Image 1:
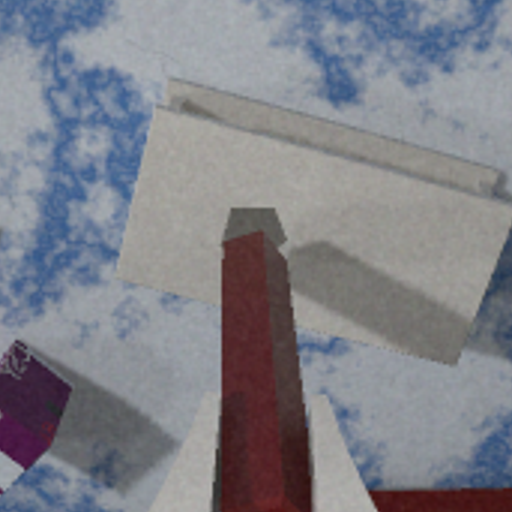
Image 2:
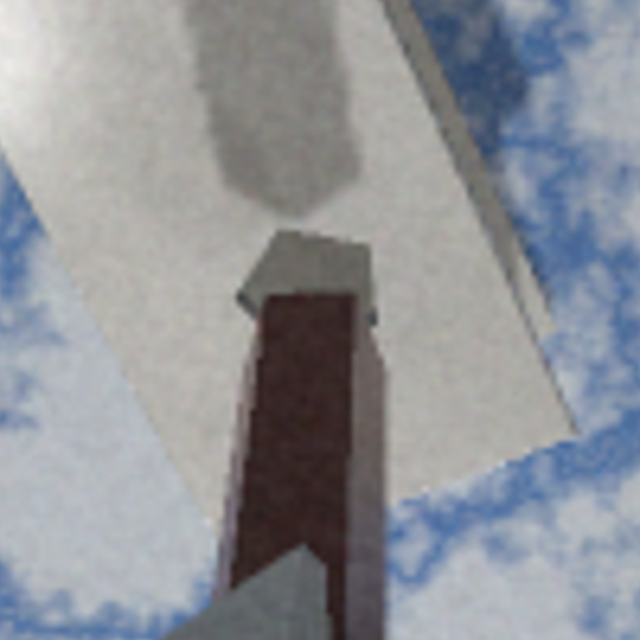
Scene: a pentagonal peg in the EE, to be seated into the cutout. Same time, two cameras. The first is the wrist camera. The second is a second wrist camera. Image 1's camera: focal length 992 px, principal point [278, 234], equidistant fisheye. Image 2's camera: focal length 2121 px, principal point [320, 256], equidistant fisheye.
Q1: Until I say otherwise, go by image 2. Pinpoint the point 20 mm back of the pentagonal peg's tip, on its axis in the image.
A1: [307, 431]
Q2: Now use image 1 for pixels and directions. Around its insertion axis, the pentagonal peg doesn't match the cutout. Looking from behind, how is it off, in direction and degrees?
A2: Counter-clockwise by 15°
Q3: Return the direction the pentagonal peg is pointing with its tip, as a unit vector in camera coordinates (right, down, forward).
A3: [-0.05, -0.41, 0.91]
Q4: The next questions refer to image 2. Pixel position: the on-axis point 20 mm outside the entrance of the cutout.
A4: [310, 381]
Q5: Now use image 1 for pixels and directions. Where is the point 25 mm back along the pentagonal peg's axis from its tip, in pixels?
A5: [254, 313]
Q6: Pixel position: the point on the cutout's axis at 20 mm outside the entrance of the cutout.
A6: [250, 272]
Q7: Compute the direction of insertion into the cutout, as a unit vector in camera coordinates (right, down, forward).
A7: [0.02, -0.39, 0.92]
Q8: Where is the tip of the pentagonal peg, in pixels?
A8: [251, 258]
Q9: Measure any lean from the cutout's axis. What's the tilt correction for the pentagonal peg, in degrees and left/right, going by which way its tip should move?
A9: 4° right
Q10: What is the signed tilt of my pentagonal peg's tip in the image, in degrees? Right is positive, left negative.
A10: -4°
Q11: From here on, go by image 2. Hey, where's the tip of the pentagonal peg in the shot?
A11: [313, 344]
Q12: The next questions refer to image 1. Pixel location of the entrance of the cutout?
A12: [254, 235]
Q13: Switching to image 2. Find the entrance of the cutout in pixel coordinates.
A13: [311, 291]
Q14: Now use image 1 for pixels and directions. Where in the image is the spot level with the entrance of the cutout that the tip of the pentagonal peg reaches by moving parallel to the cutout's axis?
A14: [253, 236]
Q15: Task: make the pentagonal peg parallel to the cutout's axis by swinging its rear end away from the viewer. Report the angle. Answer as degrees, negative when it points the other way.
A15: -1
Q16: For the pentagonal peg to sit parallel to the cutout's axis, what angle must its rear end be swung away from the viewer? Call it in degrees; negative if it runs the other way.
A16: -1
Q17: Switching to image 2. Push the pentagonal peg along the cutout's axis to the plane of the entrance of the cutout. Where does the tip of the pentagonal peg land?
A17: [313, 290]
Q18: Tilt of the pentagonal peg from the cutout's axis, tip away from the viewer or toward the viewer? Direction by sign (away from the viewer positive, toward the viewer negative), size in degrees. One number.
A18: +4
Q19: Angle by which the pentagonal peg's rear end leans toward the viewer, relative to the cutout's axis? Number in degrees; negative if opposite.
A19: +4
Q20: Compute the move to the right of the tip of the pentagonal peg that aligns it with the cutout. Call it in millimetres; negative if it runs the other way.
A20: -0.3
